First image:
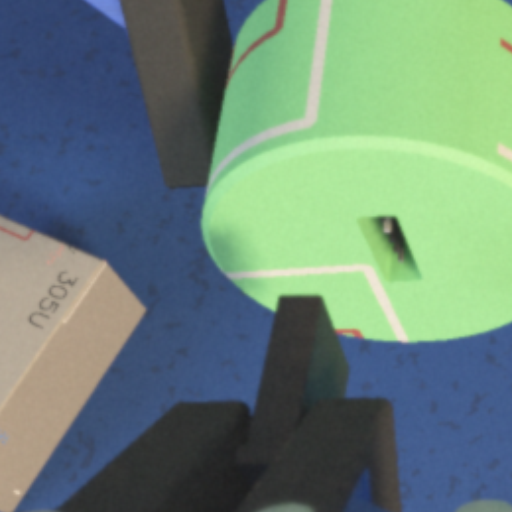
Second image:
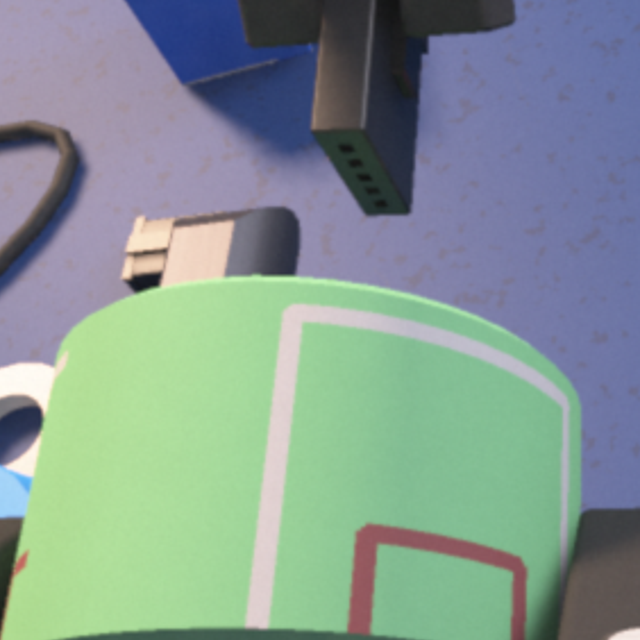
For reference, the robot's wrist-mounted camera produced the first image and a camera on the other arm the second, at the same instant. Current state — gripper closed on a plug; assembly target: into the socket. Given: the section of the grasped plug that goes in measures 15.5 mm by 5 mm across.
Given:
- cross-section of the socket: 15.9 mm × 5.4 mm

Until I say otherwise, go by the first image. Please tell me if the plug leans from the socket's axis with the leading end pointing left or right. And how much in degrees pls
3° right
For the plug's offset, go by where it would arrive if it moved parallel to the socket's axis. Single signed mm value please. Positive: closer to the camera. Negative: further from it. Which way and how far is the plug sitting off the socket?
7.8
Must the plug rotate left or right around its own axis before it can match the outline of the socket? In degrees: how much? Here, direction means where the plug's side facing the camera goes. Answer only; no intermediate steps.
4° left
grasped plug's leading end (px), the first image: (316, 332)
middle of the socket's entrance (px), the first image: (390, 250)
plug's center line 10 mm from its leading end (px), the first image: (302, 406)
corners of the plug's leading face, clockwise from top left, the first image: (277, 292), (322, 292), (351, 367), (310, 367)
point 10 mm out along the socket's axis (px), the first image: (385, 315)
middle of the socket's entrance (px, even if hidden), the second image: (321, 391)
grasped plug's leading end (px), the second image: (364, 177)
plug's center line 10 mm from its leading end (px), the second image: (371, 85)
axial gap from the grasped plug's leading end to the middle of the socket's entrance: 17.6 mm
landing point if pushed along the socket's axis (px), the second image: (348, 342)
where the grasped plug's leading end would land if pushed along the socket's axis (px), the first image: (330, 209)
